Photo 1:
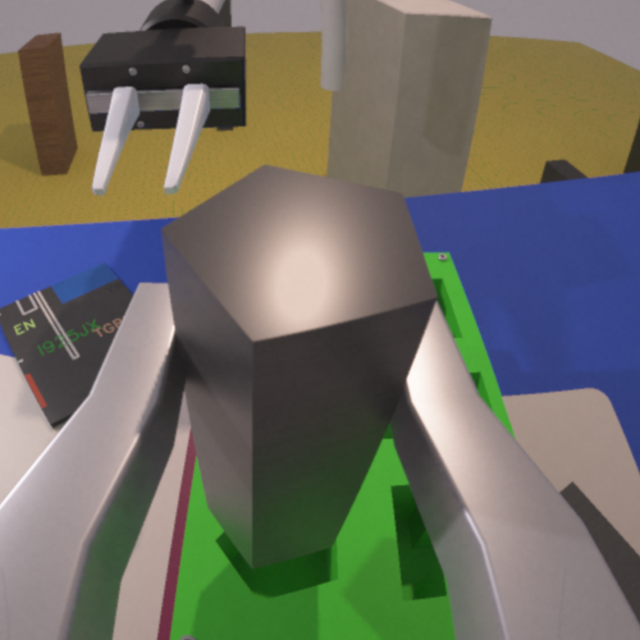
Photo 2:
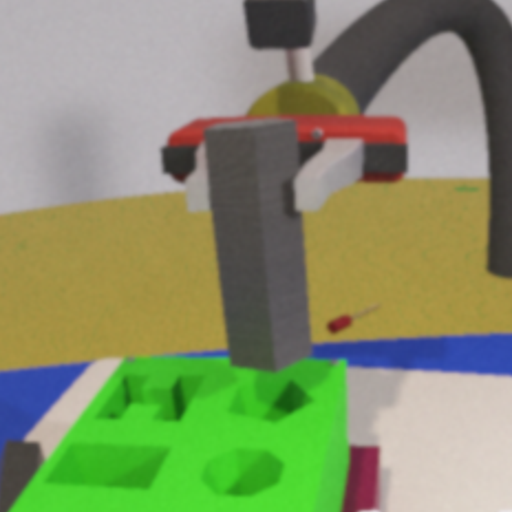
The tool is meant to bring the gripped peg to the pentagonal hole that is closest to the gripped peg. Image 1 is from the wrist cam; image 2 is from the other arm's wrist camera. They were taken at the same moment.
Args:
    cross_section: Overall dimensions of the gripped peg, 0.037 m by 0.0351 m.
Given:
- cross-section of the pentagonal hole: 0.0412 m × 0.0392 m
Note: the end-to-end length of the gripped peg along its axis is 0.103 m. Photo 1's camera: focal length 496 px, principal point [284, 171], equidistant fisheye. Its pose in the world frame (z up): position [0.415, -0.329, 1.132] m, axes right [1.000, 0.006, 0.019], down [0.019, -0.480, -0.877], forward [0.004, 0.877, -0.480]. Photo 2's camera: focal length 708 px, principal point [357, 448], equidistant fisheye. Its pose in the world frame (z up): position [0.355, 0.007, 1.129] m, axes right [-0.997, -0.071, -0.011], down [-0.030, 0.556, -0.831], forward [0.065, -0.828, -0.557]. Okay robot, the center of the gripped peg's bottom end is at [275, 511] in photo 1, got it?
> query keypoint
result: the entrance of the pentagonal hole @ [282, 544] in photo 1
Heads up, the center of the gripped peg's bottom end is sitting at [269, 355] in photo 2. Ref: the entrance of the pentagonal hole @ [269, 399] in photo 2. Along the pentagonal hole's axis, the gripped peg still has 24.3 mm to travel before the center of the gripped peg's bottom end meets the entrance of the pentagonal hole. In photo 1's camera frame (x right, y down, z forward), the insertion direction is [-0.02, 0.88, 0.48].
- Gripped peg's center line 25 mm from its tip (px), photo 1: [279, 478]
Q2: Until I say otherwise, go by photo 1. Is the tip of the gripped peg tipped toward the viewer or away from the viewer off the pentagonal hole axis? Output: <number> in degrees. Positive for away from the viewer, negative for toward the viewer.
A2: 2
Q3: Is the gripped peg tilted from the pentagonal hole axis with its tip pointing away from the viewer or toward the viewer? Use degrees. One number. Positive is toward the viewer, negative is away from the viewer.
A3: -2
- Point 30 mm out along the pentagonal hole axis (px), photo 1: [284, 512]
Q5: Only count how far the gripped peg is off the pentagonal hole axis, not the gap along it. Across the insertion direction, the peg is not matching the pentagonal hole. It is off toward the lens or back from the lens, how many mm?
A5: Back from the lens, 3 mm.
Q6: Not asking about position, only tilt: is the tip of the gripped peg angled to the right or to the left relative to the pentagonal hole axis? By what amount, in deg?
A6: 2° left
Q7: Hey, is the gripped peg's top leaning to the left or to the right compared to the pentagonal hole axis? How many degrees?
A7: 2° right
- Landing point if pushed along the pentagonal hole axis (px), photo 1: [275, 537]
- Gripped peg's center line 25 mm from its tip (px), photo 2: [264, 302]
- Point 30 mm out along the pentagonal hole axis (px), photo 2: [264, 341]
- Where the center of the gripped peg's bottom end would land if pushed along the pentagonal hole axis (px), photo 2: [273, 402]
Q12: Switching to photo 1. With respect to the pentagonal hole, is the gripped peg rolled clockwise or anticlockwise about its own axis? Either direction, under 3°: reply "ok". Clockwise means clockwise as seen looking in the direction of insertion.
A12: ok
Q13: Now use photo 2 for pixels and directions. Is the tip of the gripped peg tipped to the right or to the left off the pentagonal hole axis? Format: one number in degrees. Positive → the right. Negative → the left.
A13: 1
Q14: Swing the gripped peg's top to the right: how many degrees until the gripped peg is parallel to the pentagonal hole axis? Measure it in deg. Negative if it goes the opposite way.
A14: 1
